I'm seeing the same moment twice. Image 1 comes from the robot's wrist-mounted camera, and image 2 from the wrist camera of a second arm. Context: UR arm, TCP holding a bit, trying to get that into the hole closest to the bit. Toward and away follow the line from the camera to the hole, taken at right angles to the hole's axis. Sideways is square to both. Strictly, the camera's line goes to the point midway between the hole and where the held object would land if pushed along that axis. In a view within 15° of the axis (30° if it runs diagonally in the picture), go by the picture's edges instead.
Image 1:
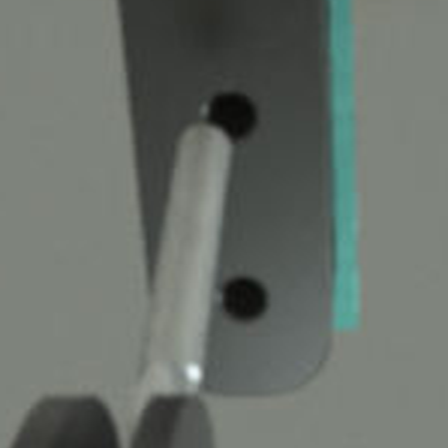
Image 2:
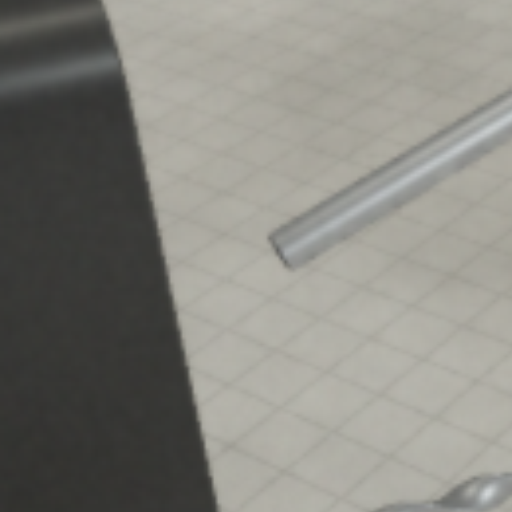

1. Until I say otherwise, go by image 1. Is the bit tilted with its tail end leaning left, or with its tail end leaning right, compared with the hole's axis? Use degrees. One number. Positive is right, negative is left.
9
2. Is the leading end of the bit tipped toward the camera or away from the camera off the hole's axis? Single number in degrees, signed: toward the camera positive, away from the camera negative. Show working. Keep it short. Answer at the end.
If it were straight, the bit would be seen about 17° from end-on
It's seen about 35° from end-on
Its tail end leans 35 - 17 = 18° away from the camera, so its leading end points toward the camera
Final answer: 18
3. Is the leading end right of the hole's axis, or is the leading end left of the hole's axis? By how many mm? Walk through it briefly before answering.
Leading end at (205,143), hole at (230,116)
Gap along the axis ≈ 12.1 mm
Pushed straight in, it lands at (220,111)
Its miss has a component of 11.0 px left
Scale that way ≈ 10.41 px/mm
Offset = 11.0 / 10.41 = 1.1 mm
Final answer: left, 1.1 mm
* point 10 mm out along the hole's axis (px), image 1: (218,143)
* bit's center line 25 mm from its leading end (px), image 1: (174,343)
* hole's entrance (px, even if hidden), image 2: (158,286)
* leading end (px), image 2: (277,254)
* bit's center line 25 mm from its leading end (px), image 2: (493,125)
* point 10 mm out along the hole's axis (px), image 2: (259,259)
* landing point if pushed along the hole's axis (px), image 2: (156,286)
